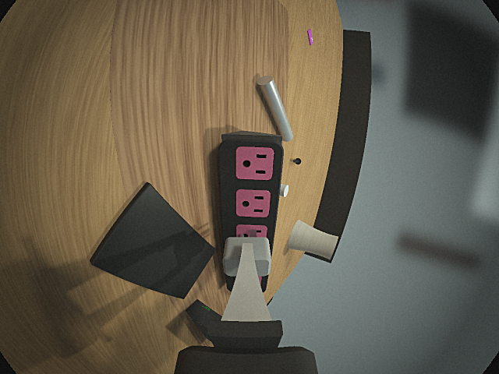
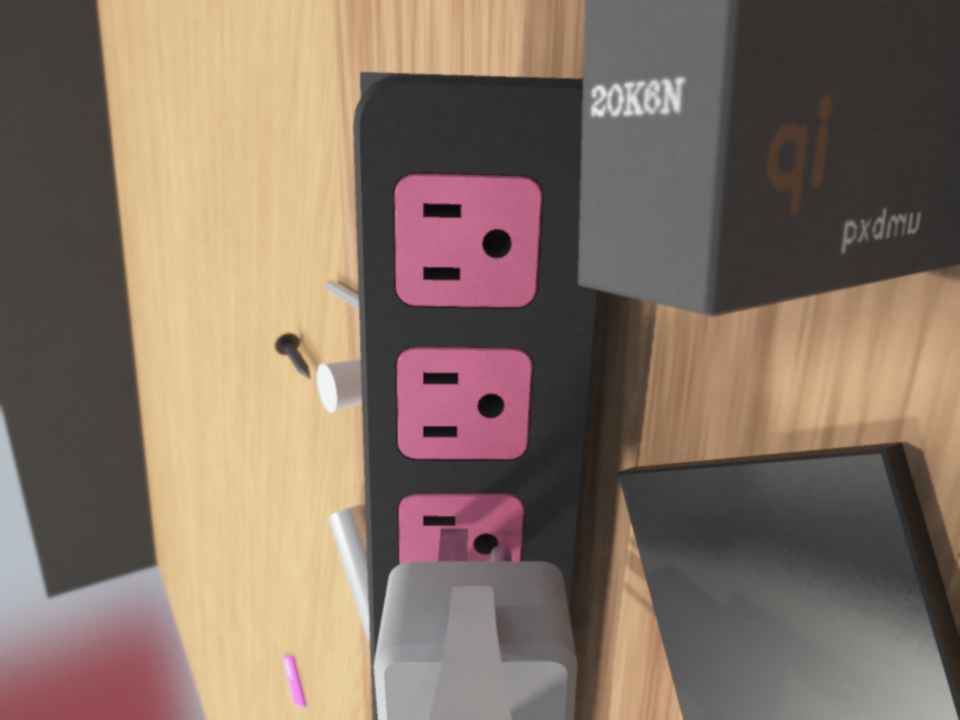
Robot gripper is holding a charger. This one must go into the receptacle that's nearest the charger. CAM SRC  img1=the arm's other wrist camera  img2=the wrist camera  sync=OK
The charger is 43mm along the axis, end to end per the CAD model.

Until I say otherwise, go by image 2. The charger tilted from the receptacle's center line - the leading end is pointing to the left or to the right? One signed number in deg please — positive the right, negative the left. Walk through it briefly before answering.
Leading end at (476, 552)
10 mm back along its center line: (476, 581)
If it were straight, that would be at (478, 579)
The difference has a component of 1.8 px to the left
At about 4.49 px/mm, that's 1.8 / 4.49 = 0.4 mm
Its back end leans asin(0.4 / 10) = 2° that way, so its leading end points to the right
Answer: +2

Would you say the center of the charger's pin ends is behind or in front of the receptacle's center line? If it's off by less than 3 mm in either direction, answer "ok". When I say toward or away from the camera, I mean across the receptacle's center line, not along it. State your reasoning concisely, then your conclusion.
Image 2: leading end at (476, 552), receptacle at (460, 544)
Image 1: leading end at (247, 235), receptacle at (251, 236)
Let g be the gap along the axis, d the offset away from image 2's camera, and s the offset to the right in image 2
s ≈ 3.6 mm
In image 2 it looks 2.1 mm out along the axis: 0.58 g + 0.82 d - 0.01 s = 2.1
In image 1 it looks -1.0 mm out along the axis: 0.65 g - 0.76 d + 0.05 s = -1.0
Solving: g = 0.7 mm, d = 2.1 mm
Answer: ok

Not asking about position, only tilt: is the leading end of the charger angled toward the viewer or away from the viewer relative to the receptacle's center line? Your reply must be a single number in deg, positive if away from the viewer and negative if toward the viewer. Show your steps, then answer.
Leading end at (476, 552)
10 mm back along its center line: (476, 581)
If it were straight, that would be at (478, 579)
The difference has a component of 1.3 px away from the viewer
At about 3.71 px/mm, that's 1.3 / 3.71 = 0.4 mm
Its back end leans asin(0.4 / 10) = 2° that way, so its leading end points toward the viewer
Answer: -2
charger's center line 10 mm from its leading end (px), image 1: (247, 241)
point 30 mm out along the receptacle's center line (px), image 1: (250, 259)
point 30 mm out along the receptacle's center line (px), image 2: (463, 634)
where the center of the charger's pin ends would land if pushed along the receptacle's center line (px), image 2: (476, 550)
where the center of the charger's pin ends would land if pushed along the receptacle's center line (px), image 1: (247, 234)

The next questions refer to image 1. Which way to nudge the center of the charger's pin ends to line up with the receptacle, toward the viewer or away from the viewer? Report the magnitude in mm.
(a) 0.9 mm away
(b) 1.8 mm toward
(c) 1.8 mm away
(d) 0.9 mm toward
c

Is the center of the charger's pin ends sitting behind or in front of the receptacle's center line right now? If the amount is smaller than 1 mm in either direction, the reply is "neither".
in front
